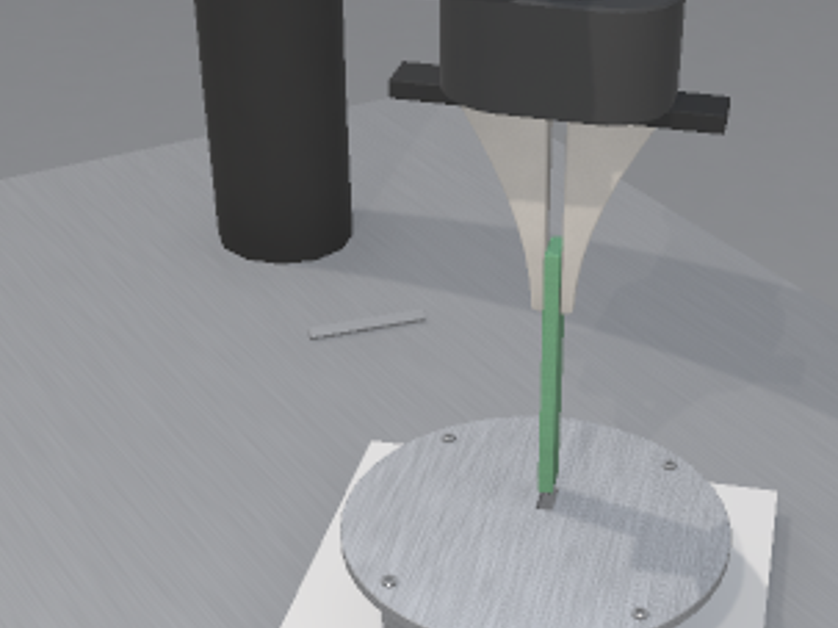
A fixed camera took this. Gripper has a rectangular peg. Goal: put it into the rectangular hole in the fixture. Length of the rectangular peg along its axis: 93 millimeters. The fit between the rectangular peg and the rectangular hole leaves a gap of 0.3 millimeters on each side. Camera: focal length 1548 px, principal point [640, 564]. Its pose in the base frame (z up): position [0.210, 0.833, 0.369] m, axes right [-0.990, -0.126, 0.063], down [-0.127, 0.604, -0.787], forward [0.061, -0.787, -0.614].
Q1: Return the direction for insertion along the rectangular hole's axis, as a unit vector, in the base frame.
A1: [0.00, 0.00, -1.00]

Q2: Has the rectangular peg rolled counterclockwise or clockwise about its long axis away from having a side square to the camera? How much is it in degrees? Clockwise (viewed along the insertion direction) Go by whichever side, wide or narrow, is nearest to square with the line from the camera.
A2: Can't tell exactly from this view: somewhere between 16° clockwise and 13° counterclockwise. A closer look or another angle would help.

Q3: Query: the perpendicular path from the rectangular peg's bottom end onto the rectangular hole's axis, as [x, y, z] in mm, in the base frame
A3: [0.0, 0.3, 0.0]

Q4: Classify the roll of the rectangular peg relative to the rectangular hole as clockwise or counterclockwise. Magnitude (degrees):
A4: Hard to tell from this view: somewhere between 25° clockwise and 4° counterclockwise. A closer look or another angle would help.

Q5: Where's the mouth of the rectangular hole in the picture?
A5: [547, 497]

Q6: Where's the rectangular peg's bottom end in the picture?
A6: [548, 482]

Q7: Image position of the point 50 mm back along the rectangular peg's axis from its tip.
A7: [552, 361]

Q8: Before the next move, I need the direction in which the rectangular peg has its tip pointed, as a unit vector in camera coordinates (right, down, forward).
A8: [-0.06, 0.79, 0.61]

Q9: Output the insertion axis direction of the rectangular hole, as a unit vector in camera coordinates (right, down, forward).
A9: [-0.06, 0.79, 0.61]

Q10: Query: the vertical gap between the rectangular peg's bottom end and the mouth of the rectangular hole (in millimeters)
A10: 6.3 mm

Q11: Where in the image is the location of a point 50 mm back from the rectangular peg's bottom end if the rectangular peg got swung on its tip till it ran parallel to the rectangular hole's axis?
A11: [552, 361]

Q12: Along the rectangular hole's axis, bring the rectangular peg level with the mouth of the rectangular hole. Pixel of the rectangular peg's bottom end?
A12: [547, 497]
